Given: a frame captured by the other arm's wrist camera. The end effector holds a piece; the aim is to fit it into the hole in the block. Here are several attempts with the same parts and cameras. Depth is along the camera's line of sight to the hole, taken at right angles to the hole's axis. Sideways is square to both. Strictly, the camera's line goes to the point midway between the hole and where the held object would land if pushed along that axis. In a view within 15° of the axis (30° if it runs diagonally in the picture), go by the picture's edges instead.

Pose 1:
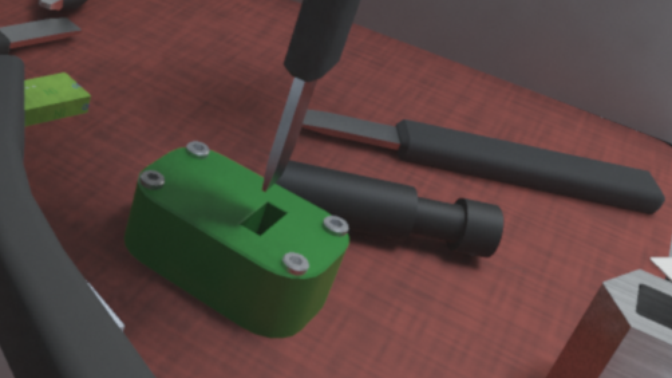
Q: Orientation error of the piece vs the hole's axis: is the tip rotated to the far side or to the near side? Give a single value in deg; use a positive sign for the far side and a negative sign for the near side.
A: 0.0
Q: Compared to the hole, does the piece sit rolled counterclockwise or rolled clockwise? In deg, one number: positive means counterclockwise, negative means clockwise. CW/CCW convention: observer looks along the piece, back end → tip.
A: 5.3
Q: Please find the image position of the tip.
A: [271, 182]
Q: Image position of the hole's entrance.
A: [264, 217]
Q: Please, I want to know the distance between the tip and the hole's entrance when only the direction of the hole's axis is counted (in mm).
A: 11.8

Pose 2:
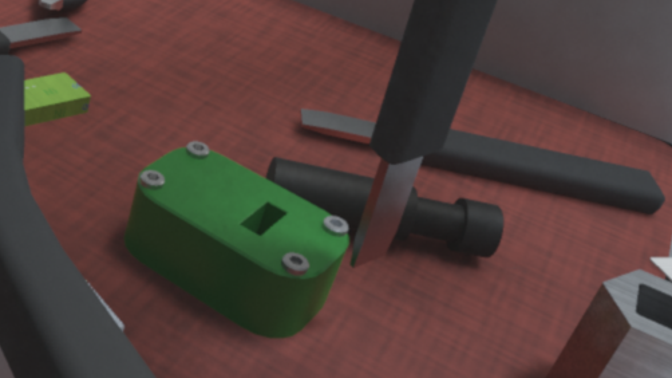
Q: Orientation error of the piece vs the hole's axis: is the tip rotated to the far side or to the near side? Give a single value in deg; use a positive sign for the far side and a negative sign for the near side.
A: 4.3
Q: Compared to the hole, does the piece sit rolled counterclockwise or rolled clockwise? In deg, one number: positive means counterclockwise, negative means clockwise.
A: -20.3
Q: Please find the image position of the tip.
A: [367, 260]
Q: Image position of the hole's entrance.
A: [264, 217]
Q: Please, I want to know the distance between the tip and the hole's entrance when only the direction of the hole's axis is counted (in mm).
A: 4.0

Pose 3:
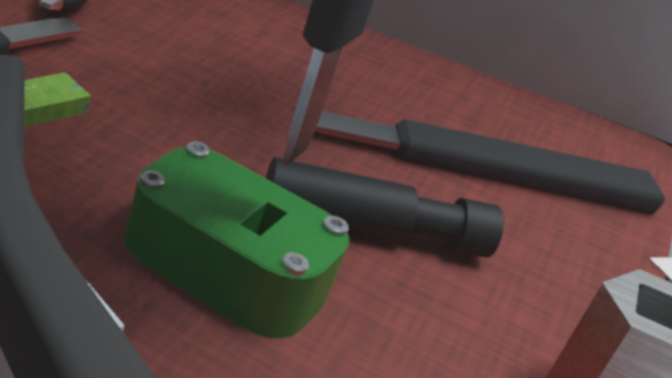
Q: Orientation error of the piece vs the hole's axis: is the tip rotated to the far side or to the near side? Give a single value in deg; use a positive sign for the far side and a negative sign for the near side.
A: 1.9
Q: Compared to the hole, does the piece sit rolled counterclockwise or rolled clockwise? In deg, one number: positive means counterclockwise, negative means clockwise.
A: 0.0
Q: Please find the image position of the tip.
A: [294, 156]
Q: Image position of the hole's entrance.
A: [264, 217]
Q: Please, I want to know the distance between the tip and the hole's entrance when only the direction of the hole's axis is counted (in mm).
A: 18.8

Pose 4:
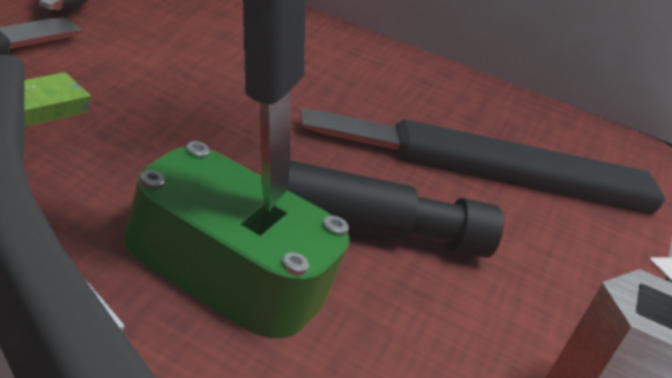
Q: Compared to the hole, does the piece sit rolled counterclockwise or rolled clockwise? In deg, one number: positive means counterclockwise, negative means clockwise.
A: 2.6
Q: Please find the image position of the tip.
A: [276, 199]
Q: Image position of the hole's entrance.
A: [264, 217]
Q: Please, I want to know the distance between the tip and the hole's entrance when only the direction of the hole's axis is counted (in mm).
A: 4.5

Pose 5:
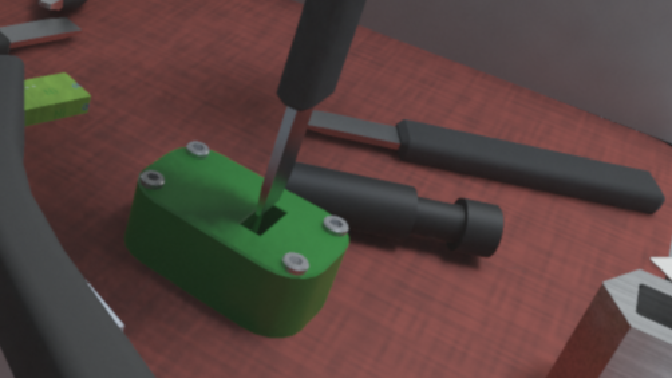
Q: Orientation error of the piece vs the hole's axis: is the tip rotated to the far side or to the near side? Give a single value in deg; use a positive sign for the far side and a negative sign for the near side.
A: 0.0
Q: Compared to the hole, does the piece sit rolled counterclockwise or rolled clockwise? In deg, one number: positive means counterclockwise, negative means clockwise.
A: 0.0
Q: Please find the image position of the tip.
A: [267, 207]
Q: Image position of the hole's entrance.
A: [264, 217]
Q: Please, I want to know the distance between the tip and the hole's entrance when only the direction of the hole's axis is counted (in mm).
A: 3.3

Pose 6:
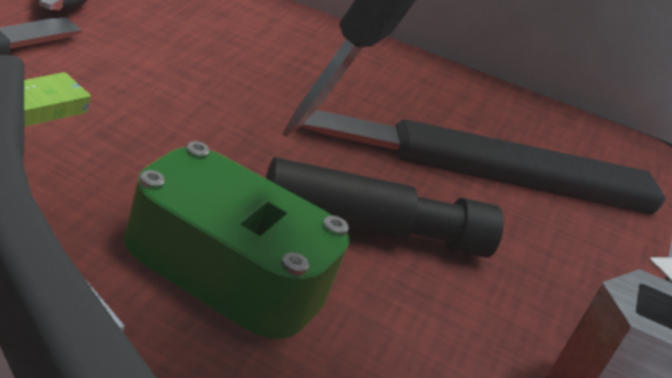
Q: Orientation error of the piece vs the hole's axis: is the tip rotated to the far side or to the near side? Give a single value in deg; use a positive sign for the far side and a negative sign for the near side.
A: 5.7
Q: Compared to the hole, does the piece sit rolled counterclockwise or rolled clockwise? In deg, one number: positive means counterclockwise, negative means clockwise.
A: 0.0
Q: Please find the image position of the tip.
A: [293, 128]
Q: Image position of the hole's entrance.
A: [264, 217]
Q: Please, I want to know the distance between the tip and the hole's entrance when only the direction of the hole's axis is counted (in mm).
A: 19.9
